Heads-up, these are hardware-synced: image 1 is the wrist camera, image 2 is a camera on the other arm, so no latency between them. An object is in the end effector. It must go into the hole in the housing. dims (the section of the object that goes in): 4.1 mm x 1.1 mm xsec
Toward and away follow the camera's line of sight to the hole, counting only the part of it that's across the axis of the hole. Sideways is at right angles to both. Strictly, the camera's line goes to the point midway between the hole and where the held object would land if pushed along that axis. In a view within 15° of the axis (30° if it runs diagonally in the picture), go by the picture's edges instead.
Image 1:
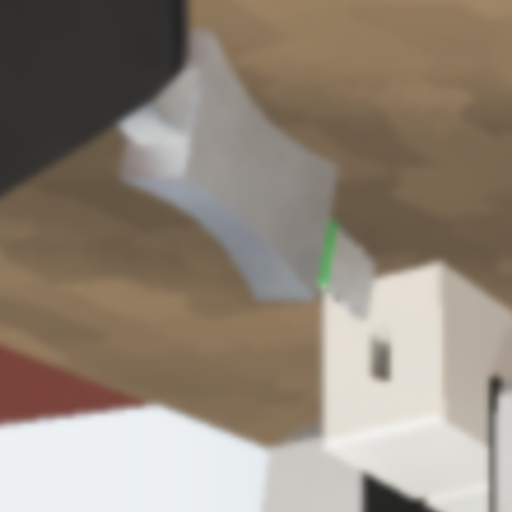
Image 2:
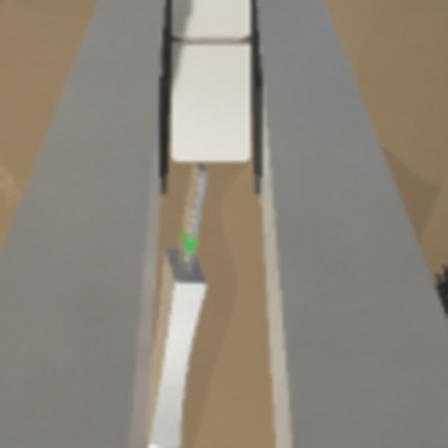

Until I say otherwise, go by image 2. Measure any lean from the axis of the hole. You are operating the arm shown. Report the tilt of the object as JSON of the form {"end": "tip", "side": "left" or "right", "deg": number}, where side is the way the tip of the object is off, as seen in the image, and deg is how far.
{"end": "tip", "side": "right", "deg": 9}
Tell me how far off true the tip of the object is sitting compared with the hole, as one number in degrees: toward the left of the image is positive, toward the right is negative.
-9°
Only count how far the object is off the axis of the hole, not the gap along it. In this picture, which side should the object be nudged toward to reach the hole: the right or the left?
It should be nudged toward the right.
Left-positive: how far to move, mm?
-1.1 mm
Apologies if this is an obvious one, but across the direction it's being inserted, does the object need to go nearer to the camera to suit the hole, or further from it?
nearer
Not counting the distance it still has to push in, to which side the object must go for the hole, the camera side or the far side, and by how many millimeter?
To the camera side, 2.3 mm.
